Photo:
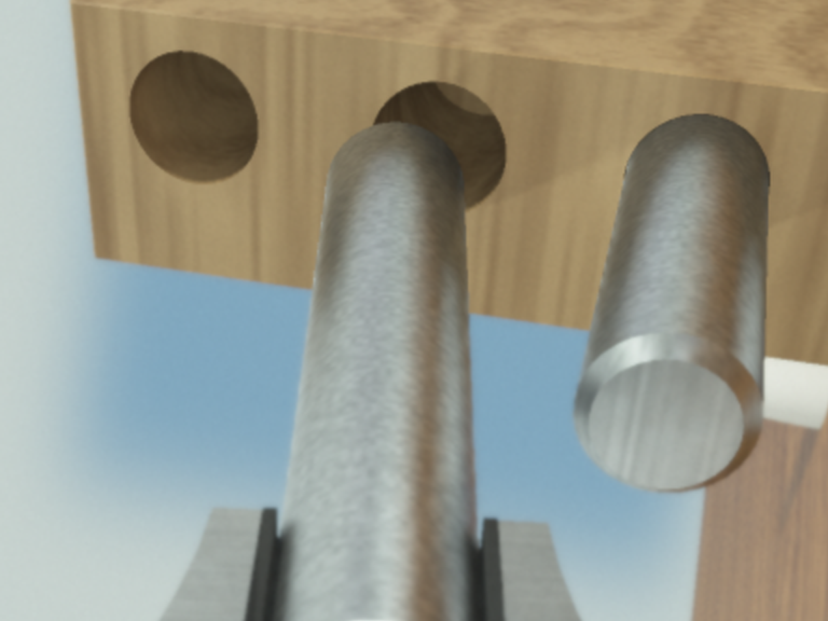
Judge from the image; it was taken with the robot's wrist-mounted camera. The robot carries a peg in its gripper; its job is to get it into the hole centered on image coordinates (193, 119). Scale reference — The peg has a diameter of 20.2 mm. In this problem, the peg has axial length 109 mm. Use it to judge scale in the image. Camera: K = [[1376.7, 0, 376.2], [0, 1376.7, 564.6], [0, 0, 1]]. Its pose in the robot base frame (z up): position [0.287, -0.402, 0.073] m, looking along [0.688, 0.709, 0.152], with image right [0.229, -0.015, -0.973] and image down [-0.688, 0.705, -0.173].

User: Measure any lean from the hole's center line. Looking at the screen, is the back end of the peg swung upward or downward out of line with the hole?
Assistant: downward

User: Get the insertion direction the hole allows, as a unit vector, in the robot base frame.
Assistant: [0.99, 0.11, 0.00]

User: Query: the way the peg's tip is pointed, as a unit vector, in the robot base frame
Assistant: [0.98, 0.08, 0.20]

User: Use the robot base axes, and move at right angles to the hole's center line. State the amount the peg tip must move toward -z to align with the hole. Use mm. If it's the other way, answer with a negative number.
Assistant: -32

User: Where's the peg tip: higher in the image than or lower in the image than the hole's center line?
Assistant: lower

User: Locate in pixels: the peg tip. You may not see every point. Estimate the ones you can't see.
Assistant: (395, 183)

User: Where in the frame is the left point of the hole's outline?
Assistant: (129, 114)

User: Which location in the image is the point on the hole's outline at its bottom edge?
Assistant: (198, 184)

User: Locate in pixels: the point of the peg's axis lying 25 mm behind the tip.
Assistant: (391, 264)

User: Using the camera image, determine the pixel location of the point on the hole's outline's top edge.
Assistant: (187, 50)

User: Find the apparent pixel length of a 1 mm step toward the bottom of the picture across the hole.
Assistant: 6.5

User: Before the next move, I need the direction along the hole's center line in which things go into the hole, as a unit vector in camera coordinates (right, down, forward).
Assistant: [0.23, -0.61, 0.76]

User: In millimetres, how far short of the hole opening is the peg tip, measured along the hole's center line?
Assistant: 3 mm

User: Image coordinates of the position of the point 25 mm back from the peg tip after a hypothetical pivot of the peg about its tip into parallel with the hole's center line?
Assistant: (355, 256)

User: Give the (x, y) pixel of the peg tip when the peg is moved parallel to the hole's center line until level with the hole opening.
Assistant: (400, 174)
